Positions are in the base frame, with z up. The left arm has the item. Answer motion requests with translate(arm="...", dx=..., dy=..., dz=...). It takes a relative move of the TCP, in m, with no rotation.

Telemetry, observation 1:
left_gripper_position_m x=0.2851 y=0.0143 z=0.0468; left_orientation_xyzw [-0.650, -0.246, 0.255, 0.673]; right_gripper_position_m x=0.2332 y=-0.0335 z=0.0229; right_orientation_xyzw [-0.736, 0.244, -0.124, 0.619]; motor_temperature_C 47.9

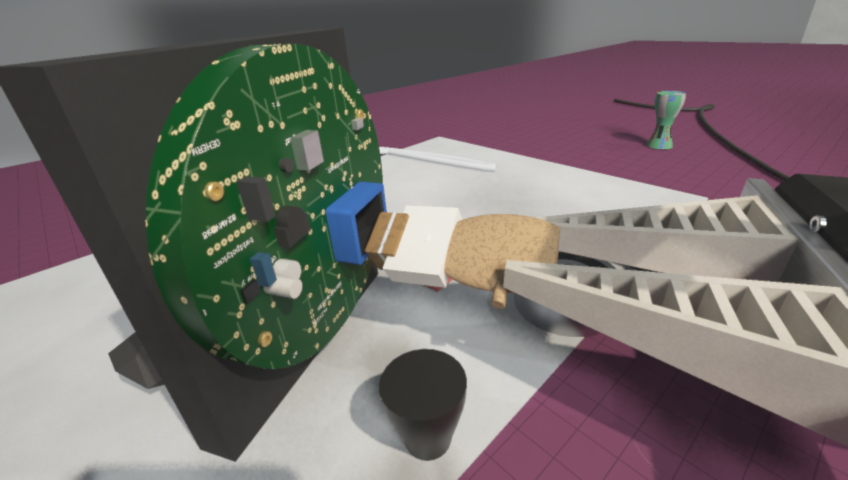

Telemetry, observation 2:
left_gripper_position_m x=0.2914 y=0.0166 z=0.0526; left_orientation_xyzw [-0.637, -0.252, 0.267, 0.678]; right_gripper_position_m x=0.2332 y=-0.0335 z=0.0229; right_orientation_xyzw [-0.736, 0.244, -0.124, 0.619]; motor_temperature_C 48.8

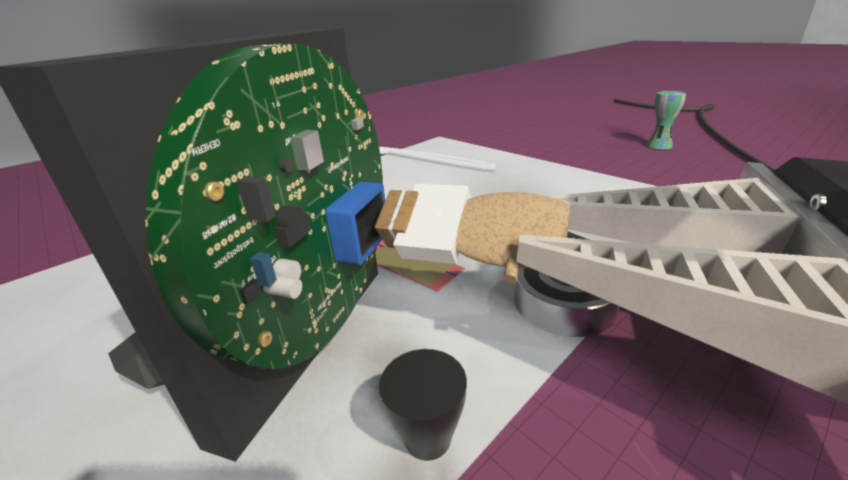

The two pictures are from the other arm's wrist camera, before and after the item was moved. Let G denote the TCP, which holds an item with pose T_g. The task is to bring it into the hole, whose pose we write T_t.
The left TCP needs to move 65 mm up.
translate(arm="left", dx=0.0000, dy=0.0000, dz=0.0650)

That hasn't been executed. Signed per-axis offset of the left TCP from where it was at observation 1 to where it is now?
x=0.0063 y=0.0023 z=0.0058

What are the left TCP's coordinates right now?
x=0.2914 y=0.0166 z=0.0526
